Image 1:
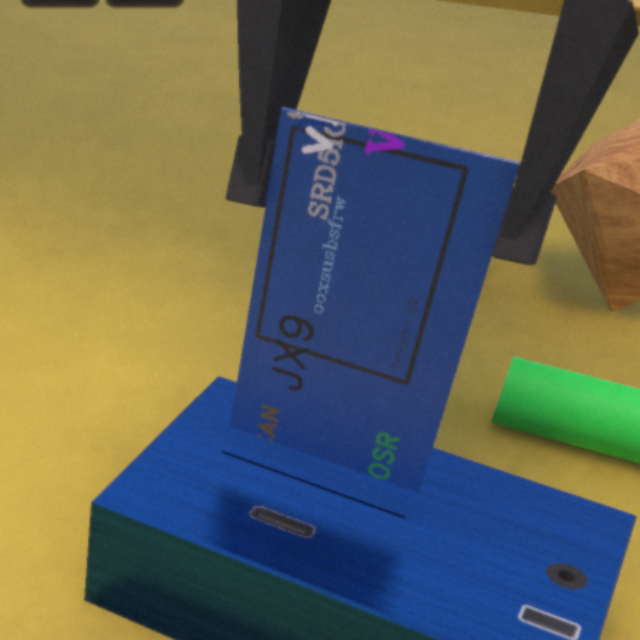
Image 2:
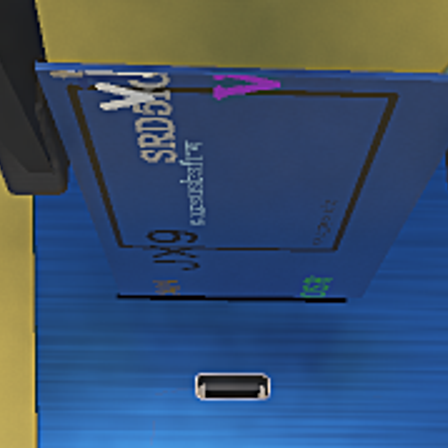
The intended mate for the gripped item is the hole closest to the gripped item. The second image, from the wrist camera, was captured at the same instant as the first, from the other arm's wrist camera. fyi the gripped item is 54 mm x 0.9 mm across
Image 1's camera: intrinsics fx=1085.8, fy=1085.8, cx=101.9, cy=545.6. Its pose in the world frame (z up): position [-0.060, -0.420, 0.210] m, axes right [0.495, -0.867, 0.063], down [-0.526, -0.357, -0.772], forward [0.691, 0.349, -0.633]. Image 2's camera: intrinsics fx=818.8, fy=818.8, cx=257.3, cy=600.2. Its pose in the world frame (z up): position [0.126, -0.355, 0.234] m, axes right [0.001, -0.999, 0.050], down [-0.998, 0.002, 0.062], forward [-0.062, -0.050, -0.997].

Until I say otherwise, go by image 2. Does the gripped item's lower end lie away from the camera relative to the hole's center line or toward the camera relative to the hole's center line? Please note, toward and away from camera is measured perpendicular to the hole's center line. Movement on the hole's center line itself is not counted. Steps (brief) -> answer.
Image 2: tip at (241, 294), hole at (232, 298)
Image 1: tip at (321, 458), hole at (310, 483)
Let g be the gap along the axis, d the offset away from image 2's camera, and s the offset to the right in image 2
s ≈ 2.1 mm
In image 2 it looks 0.9 mm out along the axis: 0.29 g + 0.96 d - 0.02 s = 0.9
In image 1 it looks 7.3 mm out along the axis: 0.83 g + 0.54 d - 0.18 s = 7.3
Solving: g = 10.7 mm, d = -2.3 mm
Answer: Toward
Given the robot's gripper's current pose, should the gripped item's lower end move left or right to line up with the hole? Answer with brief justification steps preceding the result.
Tip at (241, 294), hole at (232, 298)
Gap along the axis ≈ 10.7 mm
Pushed straight in, it lands at (240, 308)
Its miss has a component of 8.7 px right
Scale that way ≈ 4.23 px/mm
Offset = 8.7 / 4.23 = 2.1 mm
Answer: Left
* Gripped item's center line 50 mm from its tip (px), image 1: (361, 286)
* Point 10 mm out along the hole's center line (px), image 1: (317, 453)
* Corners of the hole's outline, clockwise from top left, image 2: (121, 293), (341, 297), (341, 302), (121, 299)
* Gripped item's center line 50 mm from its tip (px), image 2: (251, 199)
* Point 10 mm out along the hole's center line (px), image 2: (233, 284)
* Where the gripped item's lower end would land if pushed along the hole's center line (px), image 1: (314, 490)
